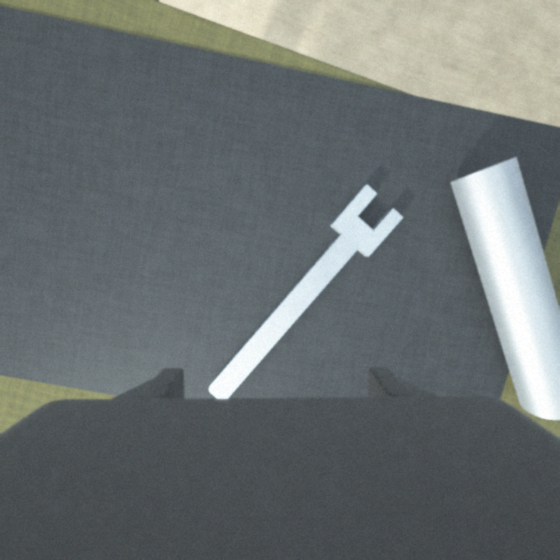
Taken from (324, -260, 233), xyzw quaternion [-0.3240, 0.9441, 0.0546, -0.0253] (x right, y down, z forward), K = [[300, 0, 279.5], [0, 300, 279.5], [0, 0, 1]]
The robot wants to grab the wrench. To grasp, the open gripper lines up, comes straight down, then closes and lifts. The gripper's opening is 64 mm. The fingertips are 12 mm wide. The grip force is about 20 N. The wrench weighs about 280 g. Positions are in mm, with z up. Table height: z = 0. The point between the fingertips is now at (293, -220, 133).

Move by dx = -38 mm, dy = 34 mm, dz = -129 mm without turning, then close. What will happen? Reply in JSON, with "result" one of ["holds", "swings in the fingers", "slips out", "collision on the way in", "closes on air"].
{"result": "collision on the way in"}

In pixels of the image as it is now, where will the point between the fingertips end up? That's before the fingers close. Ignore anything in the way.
(287, 370)

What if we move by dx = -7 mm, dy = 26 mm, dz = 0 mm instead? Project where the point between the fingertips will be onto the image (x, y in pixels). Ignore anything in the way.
(248, 453)

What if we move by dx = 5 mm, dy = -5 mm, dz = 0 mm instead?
(274, 368)

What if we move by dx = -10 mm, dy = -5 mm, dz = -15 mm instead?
(304, 374)

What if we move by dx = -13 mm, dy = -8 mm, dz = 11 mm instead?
(324, 411)
